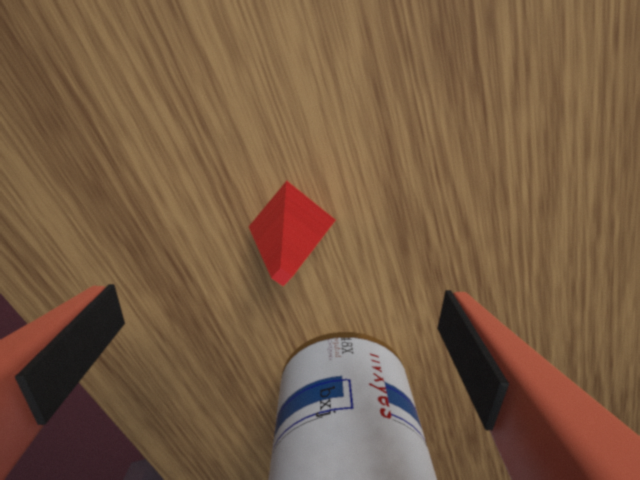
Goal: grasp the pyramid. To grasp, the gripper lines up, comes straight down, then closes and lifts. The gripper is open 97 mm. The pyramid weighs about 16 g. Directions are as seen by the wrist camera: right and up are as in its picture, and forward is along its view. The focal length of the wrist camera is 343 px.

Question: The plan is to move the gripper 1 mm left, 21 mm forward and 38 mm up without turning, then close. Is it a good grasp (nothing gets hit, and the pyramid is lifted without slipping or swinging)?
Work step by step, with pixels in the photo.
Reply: Open fingertips: [153, 189] and [418, 194]
Their height above the table: 30 mm
Way in: clear.
Between the pads: nothing. They close 7 mm to the side of it.
Answer: No.

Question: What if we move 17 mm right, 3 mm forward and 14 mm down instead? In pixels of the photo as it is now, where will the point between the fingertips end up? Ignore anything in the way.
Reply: [336, 349]

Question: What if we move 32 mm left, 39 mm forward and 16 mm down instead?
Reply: [215, 326]

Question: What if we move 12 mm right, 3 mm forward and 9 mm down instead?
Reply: [322, 333]

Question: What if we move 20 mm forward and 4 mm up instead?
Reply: [287, 284]

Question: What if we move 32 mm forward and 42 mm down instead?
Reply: [290, 398]

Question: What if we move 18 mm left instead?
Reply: [222, 306]
